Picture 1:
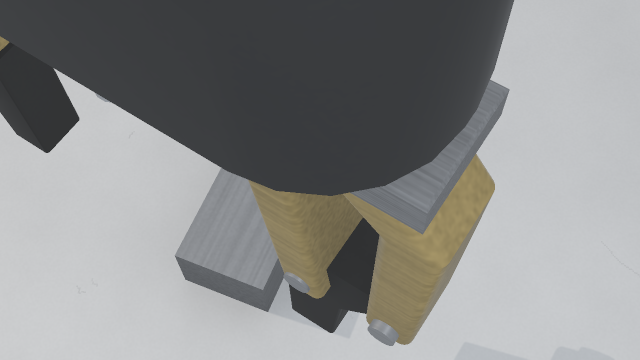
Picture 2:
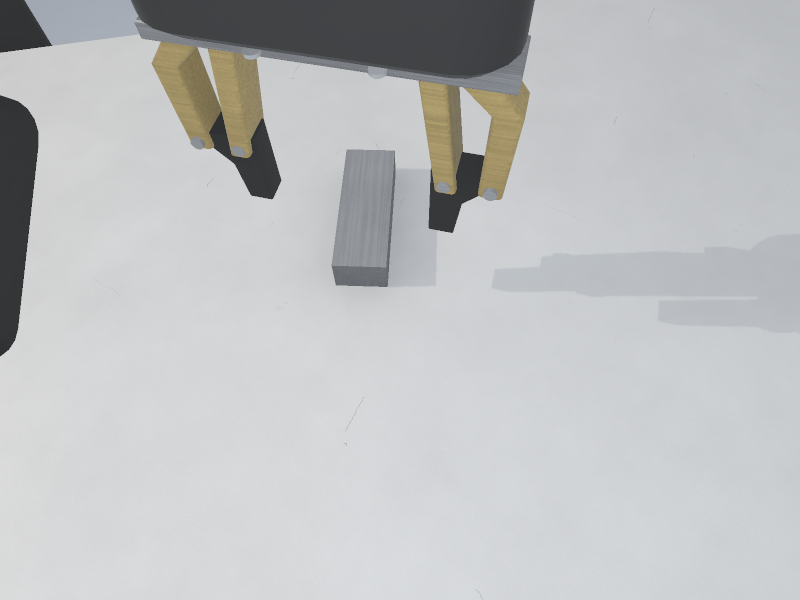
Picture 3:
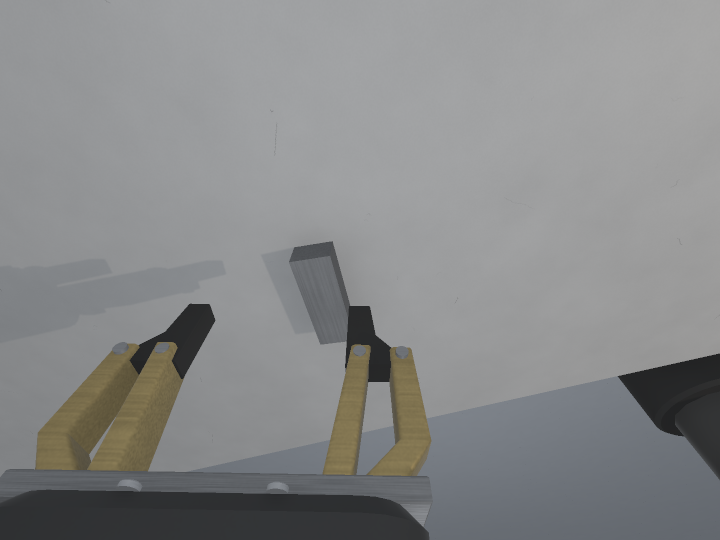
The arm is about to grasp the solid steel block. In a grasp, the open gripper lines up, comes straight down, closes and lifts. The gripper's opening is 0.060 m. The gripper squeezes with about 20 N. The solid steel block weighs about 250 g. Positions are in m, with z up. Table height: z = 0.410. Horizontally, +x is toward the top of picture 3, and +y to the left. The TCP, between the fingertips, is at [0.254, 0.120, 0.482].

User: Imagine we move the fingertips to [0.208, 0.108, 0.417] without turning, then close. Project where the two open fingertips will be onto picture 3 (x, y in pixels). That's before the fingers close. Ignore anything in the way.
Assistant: [284, 298] and [371, 299]

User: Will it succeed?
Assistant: Yes.

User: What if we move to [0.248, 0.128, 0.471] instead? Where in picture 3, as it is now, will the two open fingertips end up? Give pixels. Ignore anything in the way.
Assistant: [209, 305] and [334, 307]

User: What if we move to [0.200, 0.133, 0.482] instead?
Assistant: [216, 386] and [327, 388]

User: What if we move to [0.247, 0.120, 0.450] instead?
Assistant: [239, 280] and [351, 282]

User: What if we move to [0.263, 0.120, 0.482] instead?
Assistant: [207, 297] and [348, 299]

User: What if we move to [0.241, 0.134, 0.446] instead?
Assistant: [220, 285] and [328, 286]

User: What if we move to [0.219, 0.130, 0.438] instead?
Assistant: [239, 305] and [336, 306]
